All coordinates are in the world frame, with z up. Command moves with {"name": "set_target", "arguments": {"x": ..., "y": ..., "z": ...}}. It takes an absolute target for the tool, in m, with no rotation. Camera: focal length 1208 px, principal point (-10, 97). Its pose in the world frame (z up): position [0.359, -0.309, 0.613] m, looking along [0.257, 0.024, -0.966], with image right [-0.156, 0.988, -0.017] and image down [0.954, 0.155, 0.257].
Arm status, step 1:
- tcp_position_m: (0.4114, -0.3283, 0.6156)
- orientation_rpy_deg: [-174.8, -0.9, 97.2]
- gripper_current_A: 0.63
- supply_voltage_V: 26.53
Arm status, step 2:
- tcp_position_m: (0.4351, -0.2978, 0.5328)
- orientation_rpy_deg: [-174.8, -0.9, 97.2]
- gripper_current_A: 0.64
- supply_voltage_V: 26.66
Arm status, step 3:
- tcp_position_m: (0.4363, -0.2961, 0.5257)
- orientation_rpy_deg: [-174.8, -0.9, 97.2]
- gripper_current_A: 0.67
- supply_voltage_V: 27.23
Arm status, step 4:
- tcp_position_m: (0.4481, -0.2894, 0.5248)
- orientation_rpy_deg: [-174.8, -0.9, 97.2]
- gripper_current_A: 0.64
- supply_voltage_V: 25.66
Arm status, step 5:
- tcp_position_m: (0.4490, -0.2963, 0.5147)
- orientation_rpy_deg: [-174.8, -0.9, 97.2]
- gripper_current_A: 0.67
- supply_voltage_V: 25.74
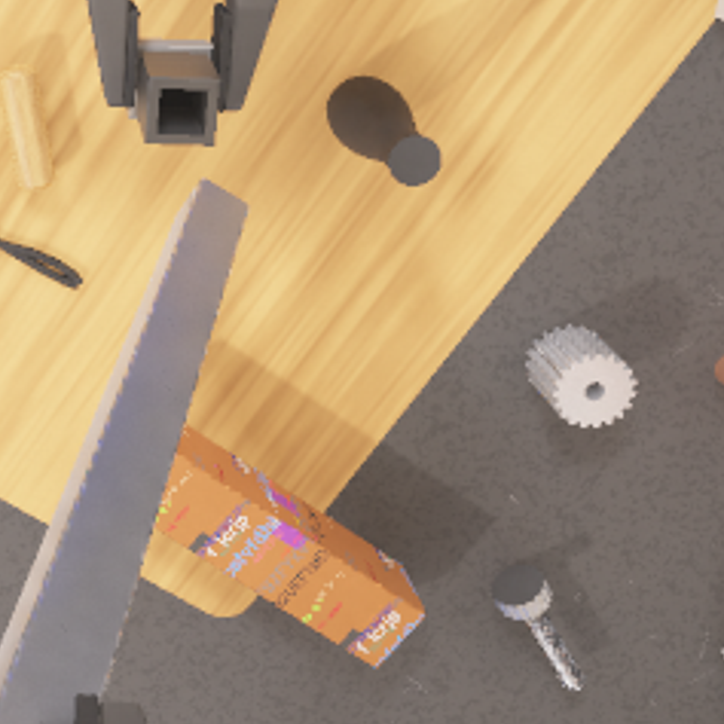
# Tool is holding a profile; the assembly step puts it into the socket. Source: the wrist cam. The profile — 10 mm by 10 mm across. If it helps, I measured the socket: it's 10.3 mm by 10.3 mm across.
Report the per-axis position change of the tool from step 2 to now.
(0.0139, 0.0015, -0.0181)
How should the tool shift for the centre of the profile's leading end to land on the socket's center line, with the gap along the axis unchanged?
{"name": "set_target", "arguments": {"x": 0.4451, "y": -0.2968, "z": 0.5149}}
